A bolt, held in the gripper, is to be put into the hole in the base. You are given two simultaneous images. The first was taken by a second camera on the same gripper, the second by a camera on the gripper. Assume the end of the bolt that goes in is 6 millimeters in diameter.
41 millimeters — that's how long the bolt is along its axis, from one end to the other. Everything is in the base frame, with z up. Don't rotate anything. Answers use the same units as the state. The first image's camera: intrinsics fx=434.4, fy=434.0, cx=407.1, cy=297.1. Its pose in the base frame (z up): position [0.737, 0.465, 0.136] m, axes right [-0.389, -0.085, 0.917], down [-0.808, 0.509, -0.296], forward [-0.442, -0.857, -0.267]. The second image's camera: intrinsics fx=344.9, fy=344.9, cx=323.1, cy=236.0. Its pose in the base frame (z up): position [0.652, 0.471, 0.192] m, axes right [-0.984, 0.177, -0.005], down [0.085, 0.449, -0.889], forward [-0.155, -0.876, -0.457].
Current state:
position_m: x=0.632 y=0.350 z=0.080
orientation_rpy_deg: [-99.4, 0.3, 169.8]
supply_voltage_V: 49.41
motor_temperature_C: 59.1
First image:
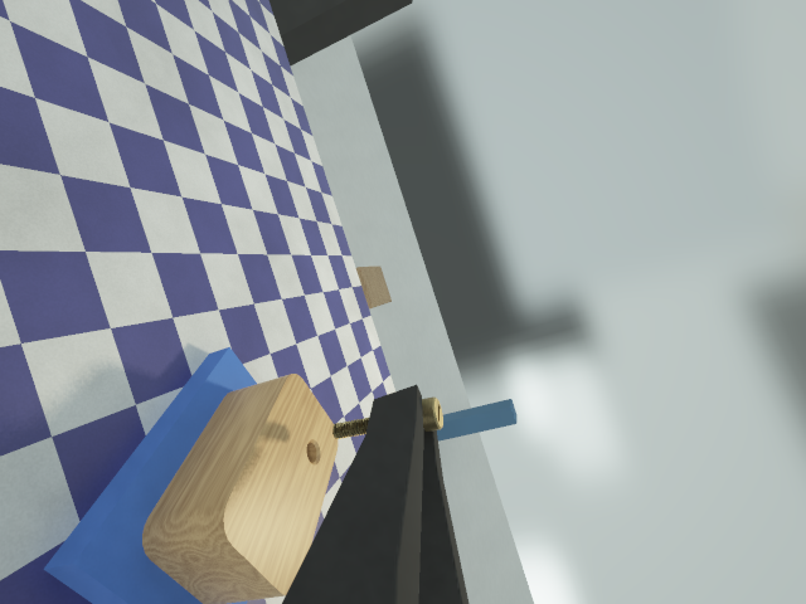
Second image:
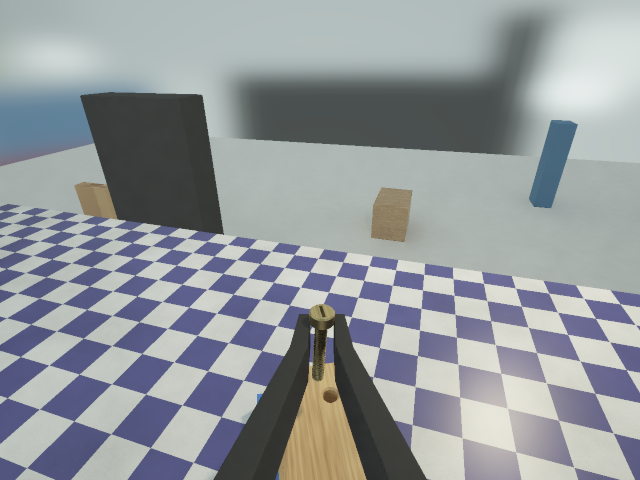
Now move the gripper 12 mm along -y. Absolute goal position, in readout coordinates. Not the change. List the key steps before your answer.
Now at x=0.632 y=0.350 z=0.080
Move by x=0.000 y=-0.012 z=0.000
x: 0.632 + 0.000 = 0.632
y: 0.350 - 0.012 = 0.338
z: 0.080 + 0.000 = 0.080
So: x=0.632 y=0.338 z=0.080
